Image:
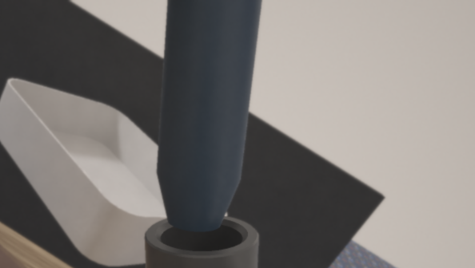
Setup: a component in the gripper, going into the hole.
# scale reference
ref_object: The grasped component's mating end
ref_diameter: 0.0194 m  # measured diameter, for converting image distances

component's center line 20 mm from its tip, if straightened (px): (194, 138)
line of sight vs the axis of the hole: 68.2 degrees
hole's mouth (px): (201, 232)
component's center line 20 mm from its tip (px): (201, 138)
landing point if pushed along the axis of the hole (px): (194, 234)
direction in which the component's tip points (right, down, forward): [-0.09, 0.96, 0.27]
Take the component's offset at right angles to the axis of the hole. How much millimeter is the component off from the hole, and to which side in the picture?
2 mm to the left
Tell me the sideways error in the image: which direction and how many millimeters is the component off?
Left, 2 mm
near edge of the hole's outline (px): (201, 249)
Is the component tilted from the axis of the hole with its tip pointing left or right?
left
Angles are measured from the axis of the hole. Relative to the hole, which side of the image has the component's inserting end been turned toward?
Left
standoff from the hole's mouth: 3 mm
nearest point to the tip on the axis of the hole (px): (201, 219)
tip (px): (194, 221)
